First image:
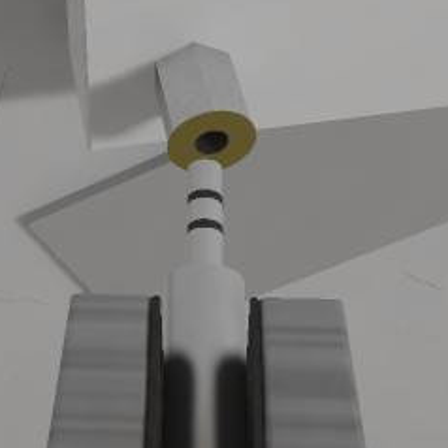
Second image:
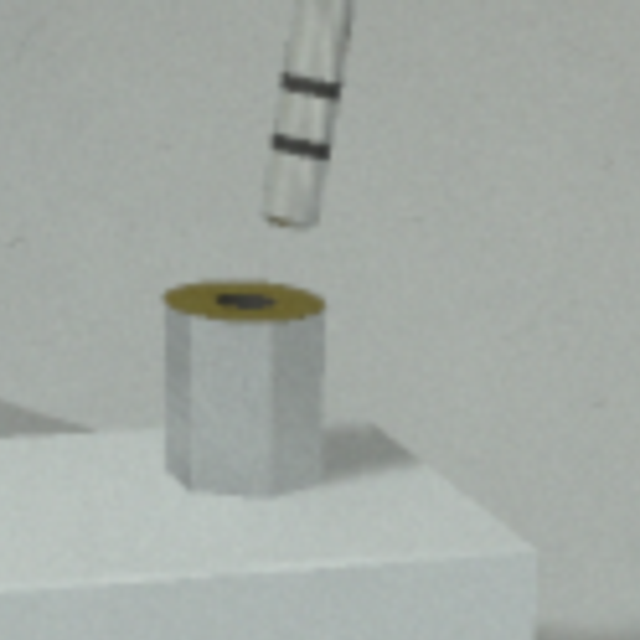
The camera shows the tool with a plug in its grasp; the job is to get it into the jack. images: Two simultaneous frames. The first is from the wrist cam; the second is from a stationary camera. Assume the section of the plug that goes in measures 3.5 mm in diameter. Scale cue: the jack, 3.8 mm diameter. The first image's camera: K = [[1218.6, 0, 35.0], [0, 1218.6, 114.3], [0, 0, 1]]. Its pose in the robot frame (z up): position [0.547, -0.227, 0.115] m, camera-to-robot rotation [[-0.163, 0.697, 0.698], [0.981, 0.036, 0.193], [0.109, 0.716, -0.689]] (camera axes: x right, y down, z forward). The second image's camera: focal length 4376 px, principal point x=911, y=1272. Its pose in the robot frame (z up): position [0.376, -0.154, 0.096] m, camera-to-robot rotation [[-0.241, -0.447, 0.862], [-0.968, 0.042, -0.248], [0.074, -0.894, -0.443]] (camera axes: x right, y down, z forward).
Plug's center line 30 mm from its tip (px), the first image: x=204, y=442
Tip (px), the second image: x=287, y=226
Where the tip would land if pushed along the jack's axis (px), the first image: x=195, y=129
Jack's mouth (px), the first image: x=211, y=142
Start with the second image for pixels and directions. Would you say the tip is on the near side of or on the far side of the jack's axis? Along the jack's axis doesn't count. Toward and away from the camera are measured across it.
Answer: Near side
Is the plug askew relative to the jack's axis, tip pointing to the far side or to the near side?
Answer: Near side
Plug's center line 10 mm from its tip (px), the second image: x=316, y=54
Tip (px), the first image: x=205, y=165
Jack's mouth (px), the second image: x=244, y=301
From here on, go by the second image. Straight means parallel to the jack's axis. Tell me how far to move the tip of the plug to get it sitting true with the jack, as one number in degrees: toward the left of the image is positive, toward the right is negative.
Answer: -9°
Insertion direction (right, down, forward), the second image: [-0.07, 0.89, 0.44]
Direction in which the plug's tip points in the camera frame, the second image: [-0.20, 0.94, 0.26]
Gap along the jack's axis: 5.0 mm
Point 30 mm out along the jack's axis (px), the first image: x=280, y=384
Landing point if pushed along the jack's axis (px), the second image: x=286, y=310
